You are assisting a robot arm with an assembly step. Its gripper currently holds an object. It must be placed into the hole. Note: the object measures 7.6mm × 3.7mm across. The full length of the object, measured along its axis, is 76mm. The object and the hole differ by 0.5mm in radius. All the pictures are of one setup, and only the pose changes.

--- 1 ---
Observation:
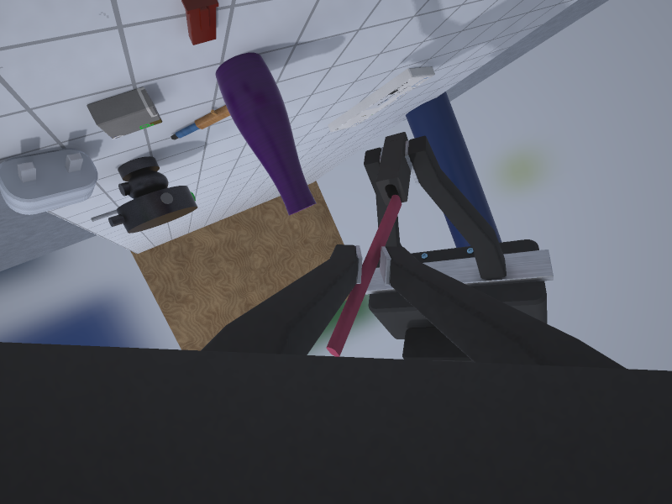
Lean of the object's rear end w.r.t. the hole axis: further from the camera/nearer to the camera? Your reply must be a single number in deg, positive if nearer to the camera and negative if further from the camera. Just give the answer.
-6
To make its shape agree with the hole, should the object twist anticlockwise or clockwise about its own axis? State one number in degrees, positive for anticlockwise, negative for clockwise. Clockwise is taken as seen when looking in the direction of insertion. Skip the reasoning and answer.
+5
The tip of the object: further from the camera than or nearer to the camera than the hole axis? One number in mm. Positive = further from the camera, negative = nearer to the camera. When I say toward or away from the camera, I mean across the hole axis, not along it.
+4.1
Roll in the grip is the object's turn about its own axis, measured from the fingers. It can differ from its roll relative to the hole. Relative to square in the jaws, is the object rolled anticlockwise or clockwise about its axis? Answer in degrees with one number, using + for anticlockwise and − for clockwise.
+22
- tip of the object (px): (396, 200)

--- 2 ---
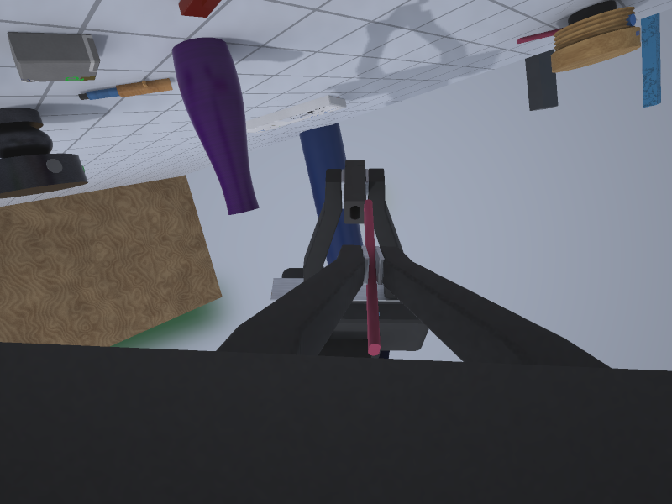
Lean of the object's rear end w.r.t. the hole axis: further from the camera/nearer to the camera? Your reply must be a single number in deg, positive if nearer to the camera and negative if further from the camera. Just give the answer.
+1
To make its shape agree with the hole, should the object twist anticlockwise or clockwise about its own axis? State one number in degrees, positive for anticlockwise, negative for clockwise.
+3
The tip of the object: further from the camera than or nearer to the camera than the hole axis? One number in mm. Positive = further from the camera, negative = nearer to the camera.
-6.0
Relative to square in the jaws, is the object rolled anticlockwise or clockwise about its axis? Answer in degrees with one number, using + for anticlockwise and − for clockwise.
0
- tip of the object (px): (368, 205)

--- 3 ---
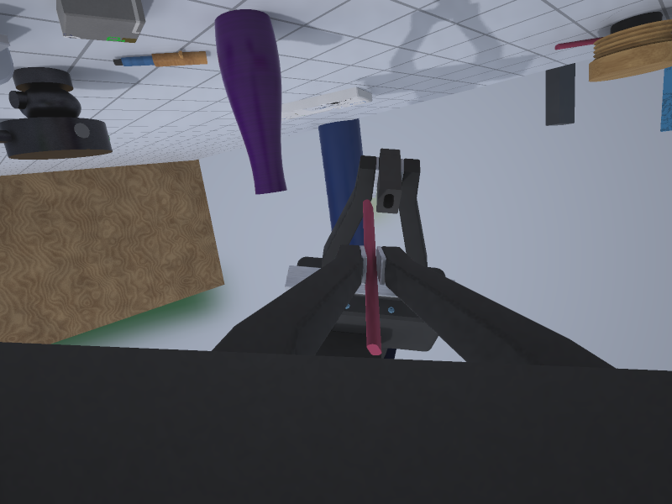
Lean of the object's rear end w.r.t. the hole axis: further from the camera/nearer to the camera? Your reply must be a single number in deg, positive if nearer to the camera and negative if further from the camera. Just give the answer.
0
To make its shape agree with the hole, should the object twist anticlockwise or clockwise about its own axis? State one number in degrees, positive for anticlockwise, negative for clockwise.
-23
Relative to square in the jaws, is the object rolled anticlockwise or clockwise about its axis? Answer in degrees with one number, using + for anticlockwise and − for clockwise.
+23
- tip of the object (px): (368, 205)

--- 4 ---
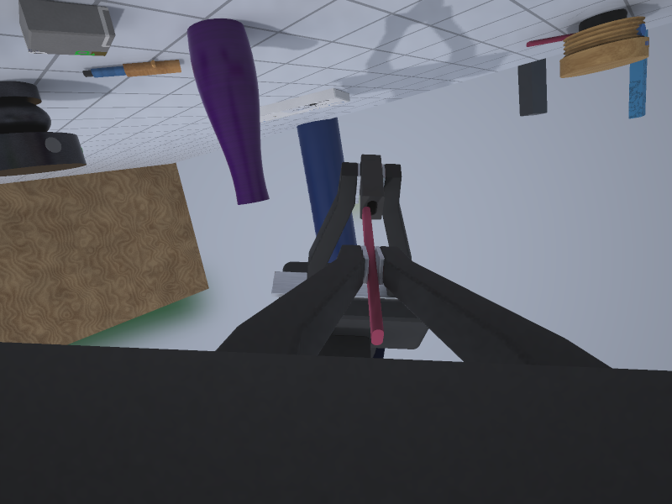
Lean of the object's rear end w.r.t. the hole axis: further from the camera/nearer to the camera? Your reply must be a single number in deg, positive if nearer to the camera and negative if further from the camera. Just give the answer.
+9
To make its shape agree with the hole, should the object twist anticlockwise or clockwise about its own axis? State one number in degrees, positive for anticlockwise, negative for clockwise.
0
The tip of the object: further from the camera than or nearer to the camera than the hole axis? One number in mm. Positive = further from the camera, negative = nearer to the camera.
+1.7
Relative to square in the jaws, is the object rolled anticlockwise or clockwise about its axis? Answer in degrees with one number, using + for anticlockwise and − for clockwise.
0
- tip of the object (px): (366, 213)

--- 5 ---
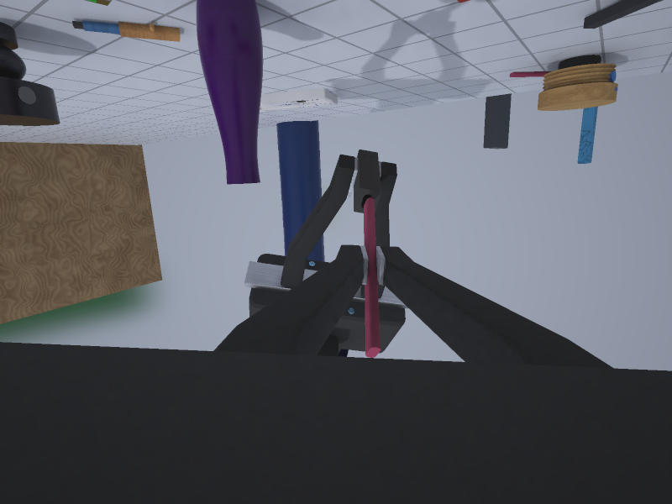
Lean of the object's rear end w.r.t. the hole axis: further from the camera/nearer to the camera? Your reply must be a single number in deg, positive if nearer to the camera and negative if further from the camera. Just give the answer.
-2
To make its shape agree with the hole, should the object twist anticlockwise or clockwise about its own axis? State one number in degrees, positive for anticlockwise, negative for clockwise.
+4
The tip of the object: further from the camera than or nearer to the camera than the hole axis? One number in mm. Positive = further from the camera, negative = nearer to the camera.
-2.3
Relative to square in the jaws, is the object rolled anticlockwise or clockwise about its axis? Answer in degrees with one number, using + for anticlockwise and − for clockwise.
-13
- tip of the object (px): (368, 203)
